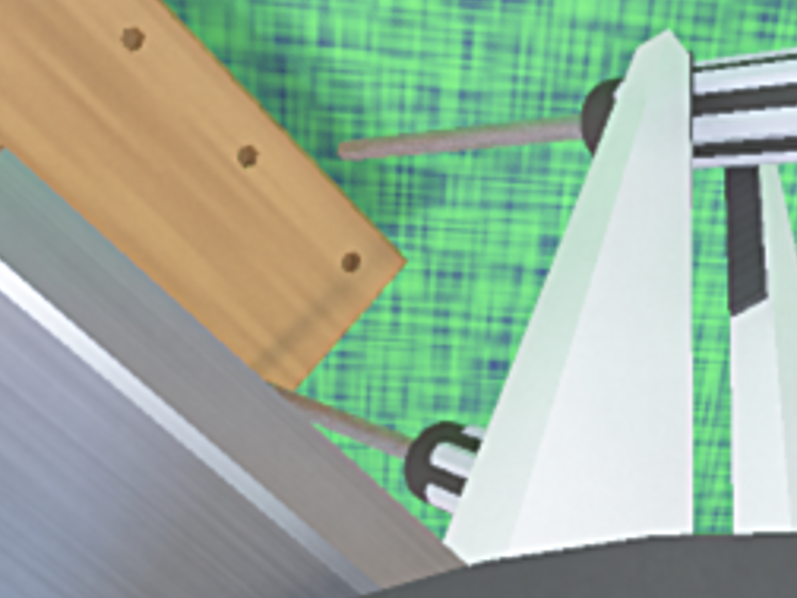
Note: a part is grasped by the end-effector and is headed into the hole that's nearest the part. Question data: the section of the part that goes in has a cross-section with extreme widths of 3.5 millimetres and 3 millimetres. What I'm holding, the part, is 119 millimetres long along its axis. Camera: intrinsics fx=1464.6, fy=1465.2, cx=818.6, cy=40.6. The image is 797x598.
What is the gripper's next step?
Tilt the part's tail end 6 deg down in the image, pivoting on its tip. Shift the part 2.9 mm down in the image and 2.6 mm toward the camera. Then slide it straight in.
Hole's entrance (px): [248, 156]
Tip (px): [346, 150]
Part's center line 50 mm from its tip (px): [518, 132]
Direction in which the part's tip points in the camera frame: [-0.70, 0.10, 0.70]
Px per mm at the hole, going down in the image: 5.7
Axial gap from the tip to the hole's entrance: 31.1 mm
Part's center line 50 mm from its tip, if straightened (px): [513, 168]
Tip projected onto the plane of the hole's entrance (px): [265, 141]
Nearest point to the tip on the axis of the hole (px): [328, 166]
